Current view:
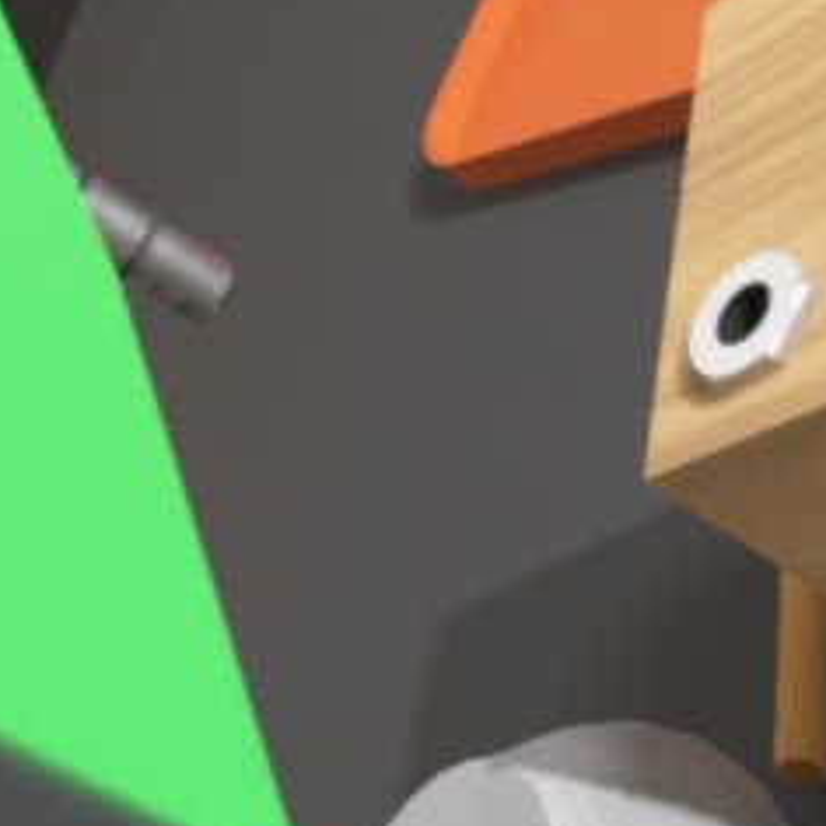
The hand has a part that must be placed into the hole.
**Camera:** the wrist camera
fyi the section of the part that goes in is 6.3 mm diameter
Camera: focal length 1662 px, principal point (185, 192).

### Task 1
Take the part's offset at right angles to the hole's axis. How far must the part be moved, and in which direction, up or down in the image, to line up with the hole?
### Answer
25 mm up

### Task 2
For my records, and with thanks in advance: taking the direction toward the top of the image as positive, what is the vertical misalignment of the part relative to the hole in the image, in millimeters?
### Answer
-25 mm

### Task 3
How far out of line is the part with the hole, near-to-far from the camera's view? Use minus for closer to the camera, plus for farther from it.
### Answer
+11 mm

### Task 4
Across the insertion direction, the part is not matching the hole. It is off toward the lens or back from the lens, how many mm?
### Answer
Back from the lens, 11 mm.
